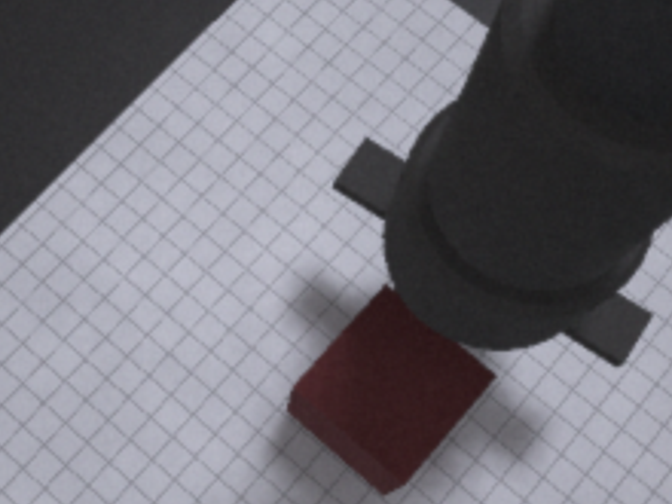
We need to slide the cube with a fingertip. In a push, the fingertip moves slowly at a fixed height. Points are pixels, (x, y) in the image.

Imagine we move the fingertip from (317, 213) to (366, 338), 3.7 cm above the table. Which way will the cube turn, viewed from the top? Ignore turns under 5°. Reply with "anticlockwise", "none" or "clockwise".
none
